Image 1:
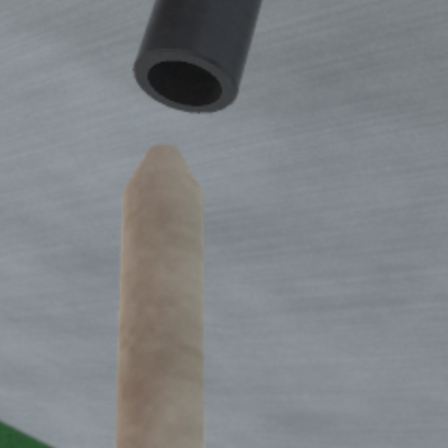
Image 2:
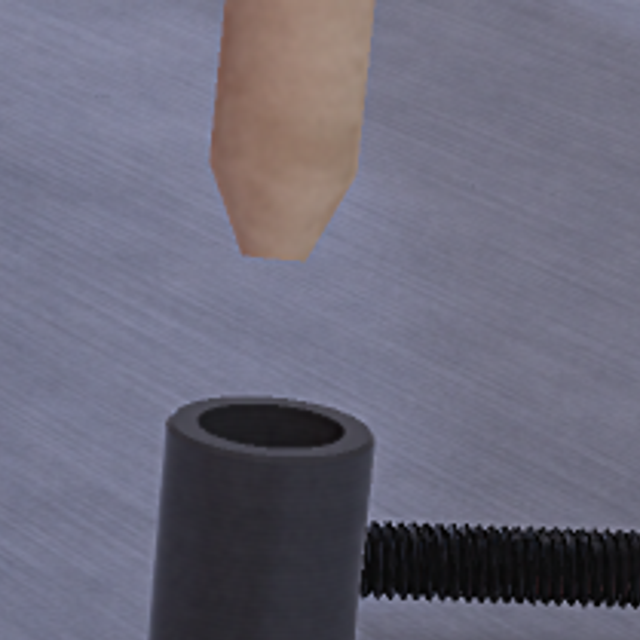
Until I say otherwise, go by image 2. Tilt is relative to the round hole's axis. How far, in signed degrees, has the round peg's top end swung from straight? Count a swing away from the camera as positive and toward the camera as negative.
+13°
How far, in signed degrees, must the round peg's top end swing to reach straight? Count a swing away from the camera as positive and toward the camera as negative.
-13°
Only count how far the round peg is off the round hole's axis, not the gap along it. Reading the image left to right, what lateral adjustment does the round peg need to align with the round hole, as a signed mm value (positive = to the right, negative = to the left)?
+0.9 mm
